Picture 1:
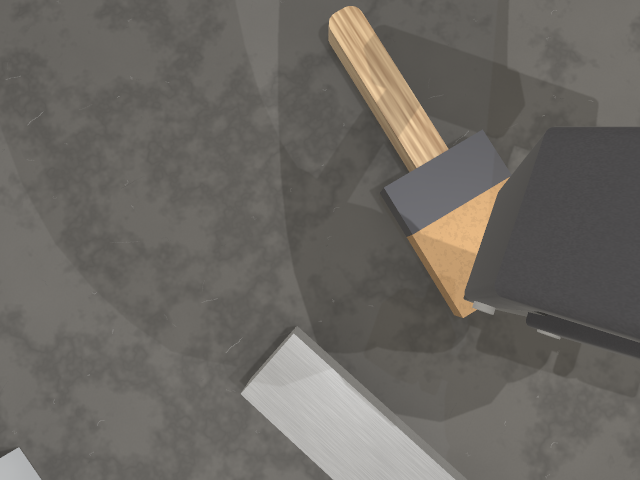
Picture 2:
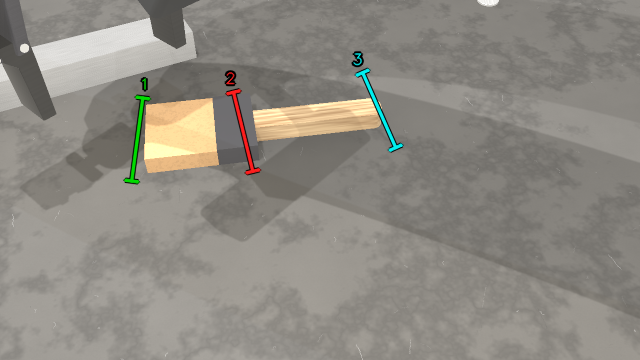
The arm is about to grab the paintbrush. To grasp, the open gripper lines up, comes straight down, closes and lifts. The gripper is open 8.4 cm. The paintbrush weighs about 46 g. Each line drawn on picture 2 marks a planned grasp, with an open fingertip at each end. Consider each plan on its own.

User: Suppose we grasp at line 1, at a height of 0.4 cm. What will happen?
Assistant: It's held firmly, and lifts cleanly.

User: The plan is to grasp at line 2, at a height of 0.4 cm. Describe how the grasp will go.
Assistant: It's held firmly, and lifts cleanly.
